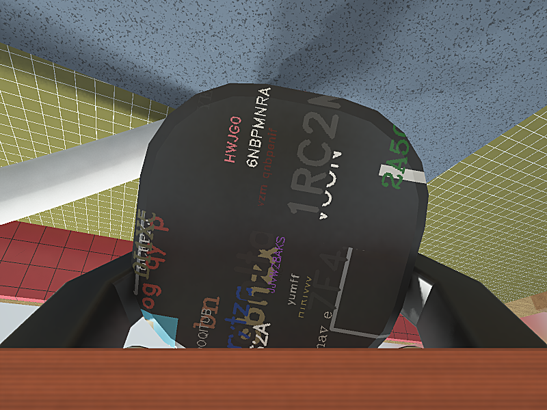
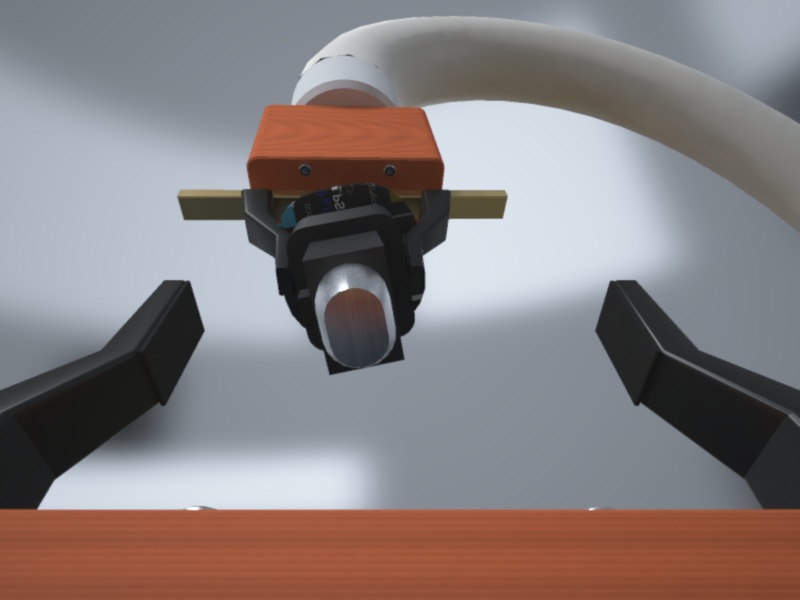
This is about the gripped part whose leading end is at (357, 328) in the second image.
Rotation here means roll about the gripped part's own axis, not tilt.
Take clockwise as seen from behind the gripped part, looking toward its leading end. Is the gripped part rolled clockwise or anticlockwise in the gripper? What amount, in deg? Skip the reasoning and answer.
Clockwise, 10.3°
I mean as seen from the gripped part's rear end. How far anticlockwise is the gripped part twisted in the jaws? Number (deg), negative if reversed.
-10.3
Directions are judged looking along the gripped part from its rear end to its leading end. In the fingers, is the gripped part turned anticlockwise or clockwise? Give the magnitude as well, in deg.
Clockwise, 10.3°
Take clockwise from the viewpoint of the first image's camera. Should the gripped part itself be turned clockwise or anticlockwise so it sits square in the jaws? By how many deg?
Anticlockwise, 10.3°
